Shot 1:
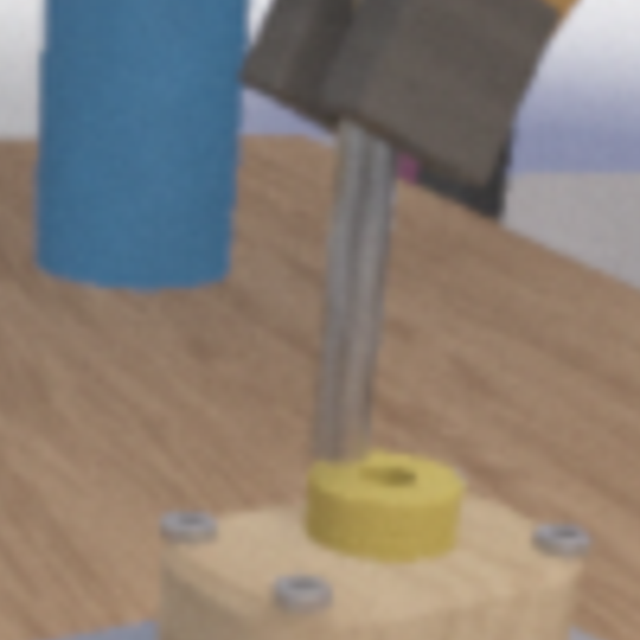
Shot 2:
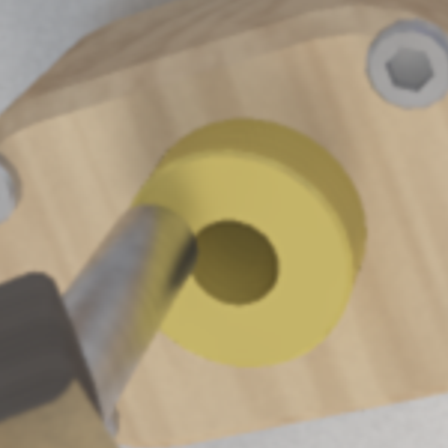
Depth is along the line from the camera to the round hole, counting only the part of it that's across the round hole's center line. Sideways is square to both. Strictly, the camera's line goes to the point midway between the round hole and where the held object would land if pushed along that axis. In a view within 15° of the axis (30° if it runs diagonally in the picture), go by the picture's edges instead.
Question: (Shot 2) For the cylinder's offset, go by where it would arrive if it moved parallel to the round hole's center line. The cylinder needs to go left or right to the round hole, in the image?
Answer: Right
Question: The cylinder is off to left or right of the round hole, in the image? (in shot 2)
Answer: Left
